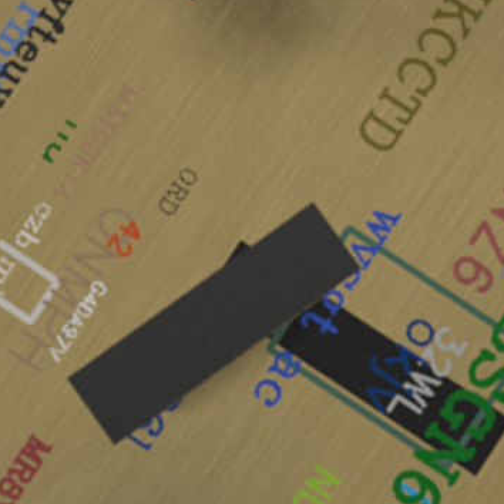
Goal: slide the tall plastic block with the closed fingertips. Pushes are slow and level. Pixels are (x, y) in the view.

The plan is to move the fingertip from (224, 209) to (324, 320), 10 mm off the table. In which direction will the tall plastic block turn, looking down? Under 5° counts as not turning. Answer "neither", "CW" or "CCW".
CW
